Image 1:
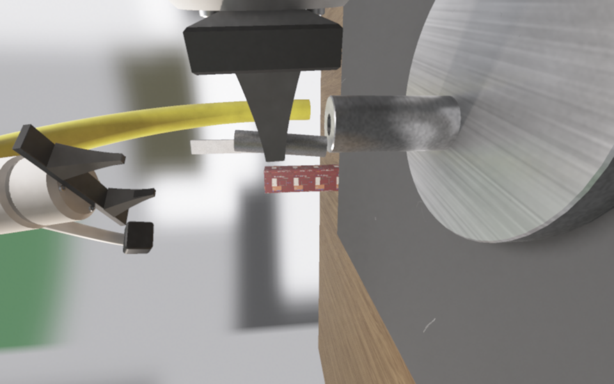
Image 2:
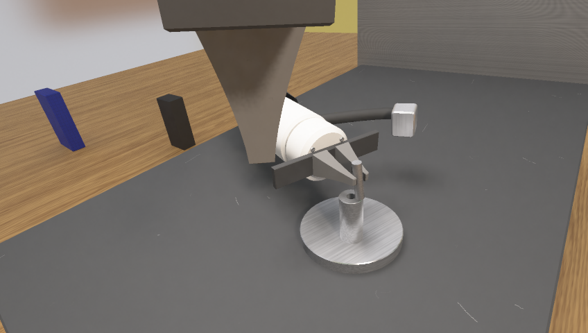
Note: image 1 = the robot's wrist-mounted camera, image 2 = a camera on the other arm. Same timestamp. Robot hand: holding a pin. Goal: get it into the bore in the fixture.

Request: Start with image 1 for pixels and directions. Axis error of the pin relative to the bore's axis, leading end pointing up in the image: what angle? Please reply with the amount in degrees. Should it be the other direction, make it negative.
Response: -4.8
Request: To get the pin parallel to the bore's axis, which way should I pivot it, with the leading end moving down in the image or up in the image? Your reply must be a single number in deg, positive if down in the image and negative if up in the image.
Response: -4.8
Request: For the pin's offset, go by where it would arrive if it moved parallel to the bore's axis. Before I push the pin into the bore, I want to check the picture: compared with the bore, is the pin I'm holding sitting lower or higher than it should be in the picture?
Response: lower
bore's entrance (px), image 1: [328, 124]
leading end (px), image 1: [325, 146]
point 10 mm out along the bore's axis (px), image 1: [304, 124]
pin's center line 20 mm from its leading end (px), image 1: [275, 143]
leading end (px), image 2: [359, 197]
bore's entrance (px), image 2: [350, 196]
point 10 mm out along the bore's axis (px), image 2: [350, 187]
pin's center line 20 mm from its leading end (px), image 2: [358, 178]
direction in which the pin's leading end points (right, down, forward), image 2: [0.17, 0.87, 0.46]
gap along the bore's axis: 2 mm
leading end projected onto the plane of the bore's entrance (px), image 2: [359, 198]
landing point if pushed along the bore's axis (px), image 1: [329, 146]
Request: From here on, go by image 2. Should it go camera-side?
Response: No.
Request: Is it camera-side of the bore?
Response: Yes.
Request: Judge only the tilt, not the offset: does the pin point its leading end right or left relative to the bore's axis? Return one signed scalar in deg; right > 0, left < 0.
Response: 4.4
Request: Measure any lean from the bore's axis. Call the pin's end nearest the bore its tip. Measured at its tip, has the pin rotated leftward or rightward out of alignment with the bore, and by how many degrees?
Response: Rightward, 4.4°
